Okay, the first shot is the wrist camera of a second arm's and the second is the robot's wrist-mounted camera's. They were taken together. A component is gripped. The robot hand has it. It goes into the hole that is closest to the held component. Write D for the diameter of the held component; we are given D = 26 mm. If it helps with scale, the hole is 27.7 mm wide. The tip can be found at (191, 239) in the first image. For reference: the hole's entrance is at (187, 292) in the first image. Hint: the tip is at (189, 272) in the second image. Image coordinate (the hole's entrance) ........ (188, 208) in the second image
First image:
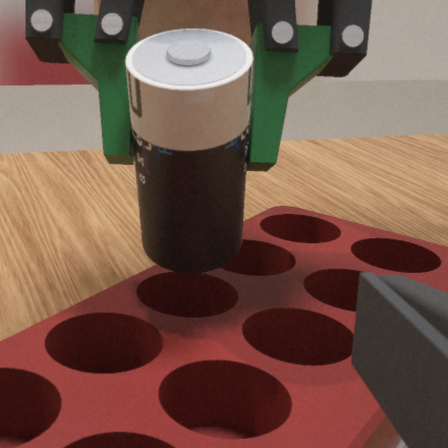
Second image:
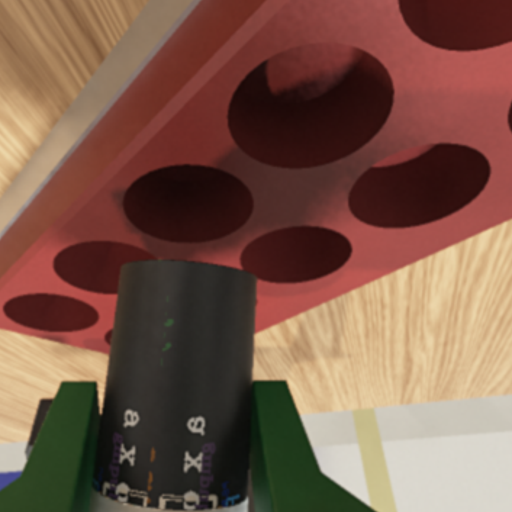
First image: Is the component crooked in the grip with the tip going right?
yes
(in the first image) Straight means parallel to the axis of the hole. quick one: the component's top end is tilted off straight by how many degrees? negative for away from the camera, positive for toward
+20°
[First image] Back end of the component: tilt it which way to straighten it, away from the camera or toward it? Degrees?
Away from the camera, 20°
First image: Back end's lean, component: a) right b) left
b
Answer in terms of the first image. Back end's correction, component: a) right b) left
a
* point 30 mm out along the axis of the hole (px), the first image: (194, 185)
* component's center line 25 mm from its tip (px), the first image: (190, 158)
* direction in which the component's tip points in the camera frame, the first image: [0.04, 0.68, 0.73]
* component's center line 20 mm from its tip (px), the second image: (179, 384)
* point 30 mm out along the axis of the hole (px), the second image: (187, 346)
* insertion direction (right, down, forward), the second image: [-0.02, -0.79, 0.61]
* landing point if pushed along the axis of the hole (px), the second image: (189, 207)
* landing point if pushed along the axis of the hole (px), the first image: (188, 292)
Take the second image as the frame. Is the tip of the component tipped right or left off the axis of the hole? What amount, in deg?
5 degrees right
